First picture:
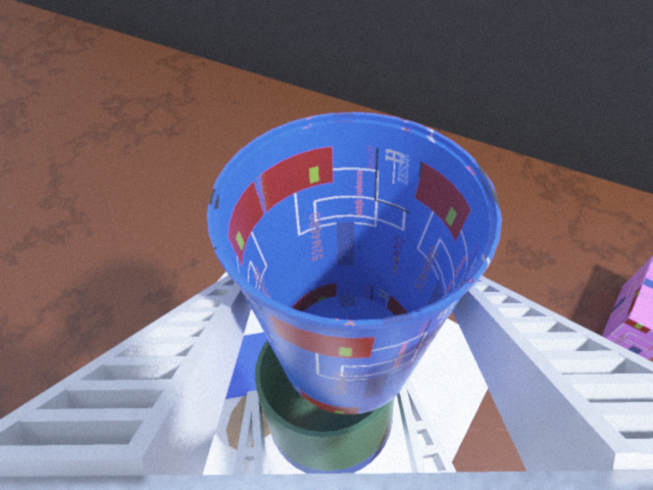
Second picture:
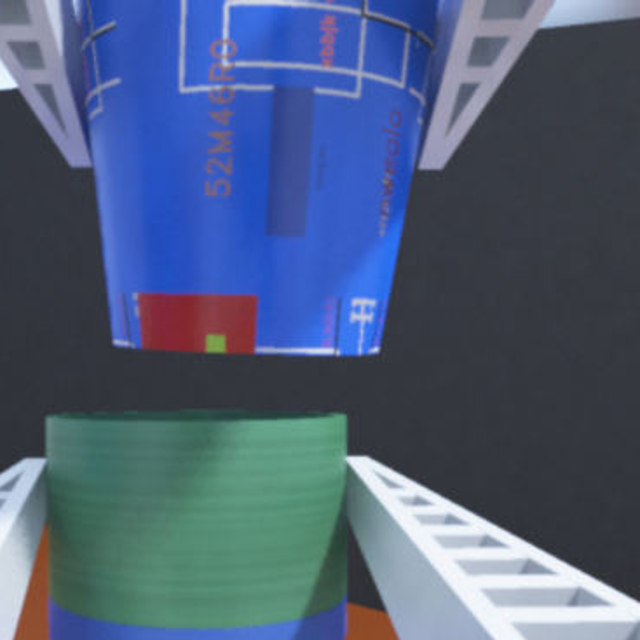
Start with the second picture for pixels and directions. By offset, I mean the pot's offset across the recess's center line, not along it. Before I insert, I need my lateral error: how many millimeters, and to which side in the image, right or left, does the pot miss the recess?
10 mm, right
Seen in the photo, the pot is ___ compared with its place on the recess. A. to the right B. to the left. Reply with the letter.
A
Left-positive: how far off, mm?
-10 mm
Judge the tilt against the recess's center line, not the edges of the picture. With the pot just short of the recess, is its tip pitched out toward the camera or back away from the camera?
Back away from the camera
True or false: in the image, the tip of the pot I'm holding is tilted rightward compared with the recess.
False
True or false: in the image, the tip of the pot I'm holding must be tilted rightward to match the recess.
True
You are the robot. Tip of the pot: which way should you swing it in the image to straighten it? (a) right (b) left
a
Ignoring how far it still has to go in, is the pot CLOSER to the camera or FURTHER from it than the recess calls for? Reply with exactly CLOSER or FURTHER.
CLOSER
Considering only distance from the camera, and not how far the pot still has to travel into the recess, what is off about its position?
It is too close to the camera
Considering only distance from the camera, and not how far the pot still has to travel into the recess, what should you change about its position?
Move it farther from the camera
